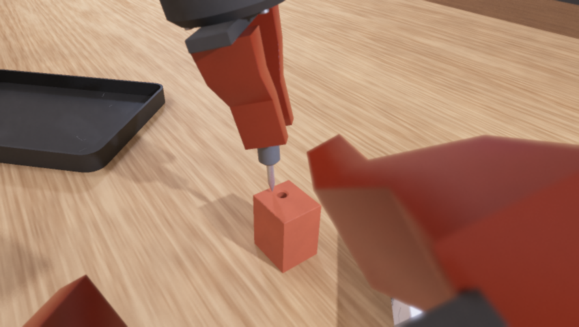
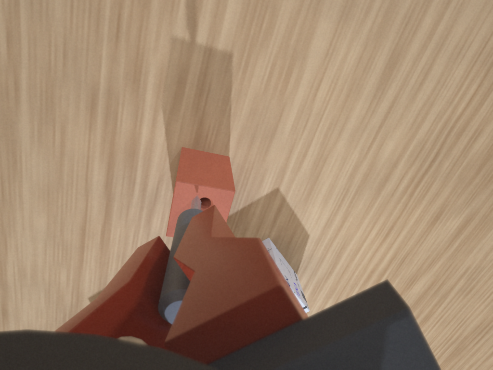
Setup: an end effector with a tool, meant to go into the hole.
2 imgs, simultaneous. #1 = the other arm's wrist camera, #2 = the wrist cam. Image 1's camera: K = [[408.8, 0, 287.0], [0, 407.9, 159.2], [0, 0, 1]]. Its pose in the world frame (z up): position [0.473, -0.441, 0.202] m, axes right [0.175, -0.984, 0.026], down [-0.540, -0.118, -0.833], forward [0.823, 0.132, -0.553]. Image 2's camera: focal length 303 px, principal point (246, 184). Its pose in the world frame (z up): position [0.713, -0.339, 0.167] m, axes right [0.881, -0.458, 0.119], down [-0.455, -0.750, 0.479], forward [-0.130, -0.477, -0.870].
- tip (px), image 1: (272, 191)
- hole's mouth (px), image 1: (282, 193)
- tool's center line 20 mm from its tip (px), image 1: (269, 164)
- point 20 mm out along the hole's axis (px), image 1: (282, 167)
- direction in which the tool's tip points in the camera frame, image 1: [0.05, 0.85, 0.53]
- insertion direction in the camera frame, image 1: [-0.03, 0.83, 0.55]
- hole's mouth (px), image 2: (204, 204)
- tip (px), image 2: (197, 196)
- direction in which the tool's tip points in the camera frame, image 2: [-0.09, -0.41, 0.91]
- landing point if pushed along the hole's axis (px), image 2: (197, 194)
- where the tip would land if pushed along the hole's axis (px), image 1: (272, 192)
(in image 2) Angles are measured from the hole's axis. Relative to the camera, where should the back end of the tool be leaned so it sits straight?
Away from the camera
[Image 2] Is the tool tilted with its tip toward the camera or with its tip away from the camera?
It's tilted 4° with its tip away from the camera.
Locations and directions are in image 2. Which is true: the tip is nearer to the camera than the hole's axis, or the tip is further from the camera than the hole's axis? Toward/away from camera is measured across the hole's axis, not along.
nearer
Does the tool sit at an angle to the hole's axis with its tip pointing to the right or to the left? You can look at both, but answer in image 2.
right
